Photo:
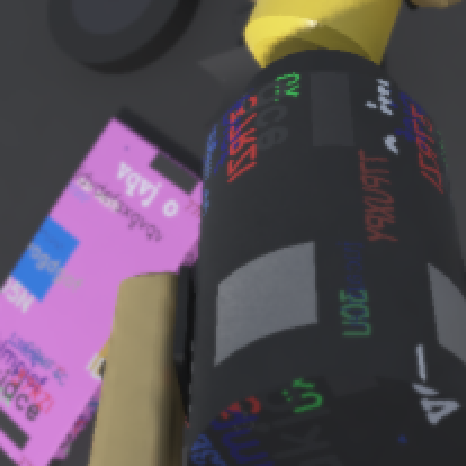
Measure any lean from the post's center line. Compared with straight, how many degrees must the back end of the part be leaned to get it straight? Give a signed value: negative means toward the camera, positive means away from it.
+32°
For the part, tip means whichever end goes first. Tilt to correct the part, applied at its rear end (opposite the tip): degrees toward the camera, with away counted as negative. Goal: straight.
-32°
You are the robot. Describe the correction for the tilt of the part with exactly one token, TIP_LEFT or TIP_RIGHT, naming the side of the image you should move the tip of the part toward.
TIP_RIGHT
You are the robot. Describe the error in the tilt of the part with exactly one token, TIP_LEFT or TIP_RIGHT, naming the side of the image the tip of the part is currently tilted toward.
TIP_LEFT
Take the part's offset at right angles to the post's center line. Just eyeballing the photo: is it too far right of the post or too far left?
It's too far right.
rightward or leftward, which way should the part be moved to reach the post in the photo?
leftward
